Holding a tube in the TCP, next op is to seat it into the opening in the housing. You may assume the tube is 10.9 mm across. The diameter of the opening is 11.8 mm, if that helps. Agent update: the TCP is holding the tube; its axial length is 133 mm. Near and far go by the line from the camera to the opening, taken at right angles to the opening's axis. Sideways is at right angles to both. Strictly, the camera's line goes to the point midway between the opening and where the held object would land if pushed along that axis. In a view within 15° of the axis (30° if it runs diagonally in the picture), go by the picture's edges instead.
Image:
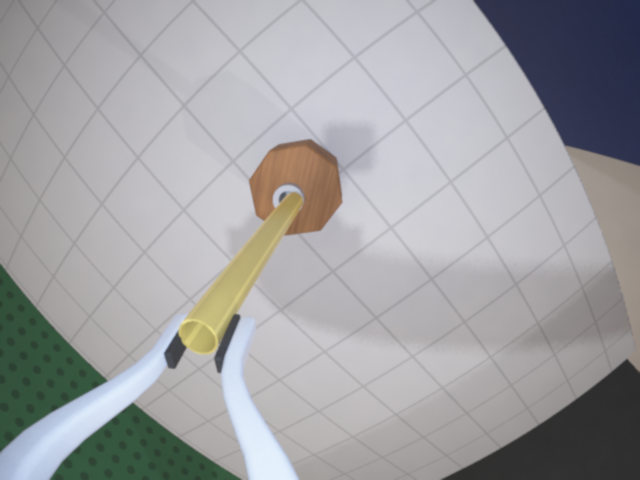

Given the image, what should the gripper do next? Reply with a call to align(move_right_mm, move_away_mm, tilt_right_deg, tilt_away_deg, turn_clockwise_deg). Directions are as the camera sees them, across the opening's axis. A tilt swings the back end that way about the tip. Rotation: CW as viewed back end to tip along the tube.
align(-3.4, 3.7, 4, -2, 0)
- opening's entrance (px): (288, 200)
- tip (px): (293, 201)
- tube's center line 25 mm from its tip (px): (285, 213)
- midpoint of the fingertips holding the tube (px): (215, 320)
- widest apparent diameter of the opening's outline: 19 px
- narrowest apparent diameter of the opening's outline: 18 px
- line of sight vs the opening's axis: 16.3°
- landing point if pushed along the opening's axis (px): (295, 197)
